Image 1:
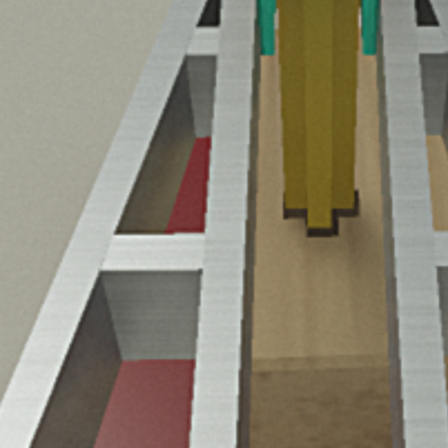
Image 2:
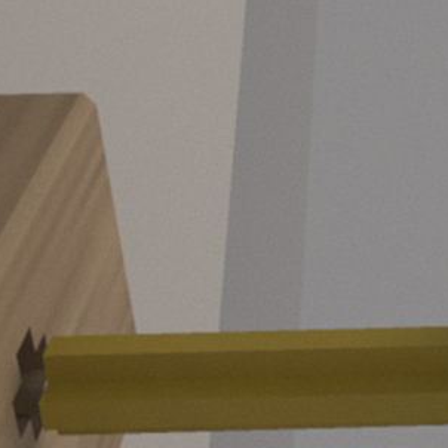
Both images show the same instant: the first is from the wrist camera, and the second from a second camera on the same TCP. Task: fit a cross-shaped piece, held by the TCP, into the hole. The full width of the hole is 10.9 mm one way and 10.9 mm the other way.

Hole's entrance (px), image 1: (321, 204)
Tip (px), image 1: (319, 198)
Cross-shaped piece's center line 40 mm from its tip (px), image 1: (318, 7)
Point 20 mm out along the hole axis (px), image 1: (321, 118)
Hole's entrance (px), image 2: (32, 384)
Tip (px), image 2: (55, 386)
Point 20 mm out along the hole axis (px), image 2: (235, 379)
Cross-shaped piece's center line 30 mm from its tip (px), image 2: (360, 378)
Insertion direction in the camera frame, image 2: [-1.00, 0.02, -0.02]
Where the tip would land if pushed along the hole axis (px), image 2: (30, 386)
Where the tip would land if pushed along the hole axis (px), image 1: (319, 208)
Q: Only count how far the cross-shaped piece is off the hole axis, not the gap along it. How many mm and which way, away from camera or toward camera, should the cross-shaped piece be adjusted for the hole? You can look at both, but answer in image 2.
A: 1 mm away from the camera.
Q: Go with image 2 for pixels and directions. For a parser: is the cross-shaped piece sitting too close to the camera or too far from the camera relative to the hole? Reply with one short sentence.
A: It is too close to the camera.
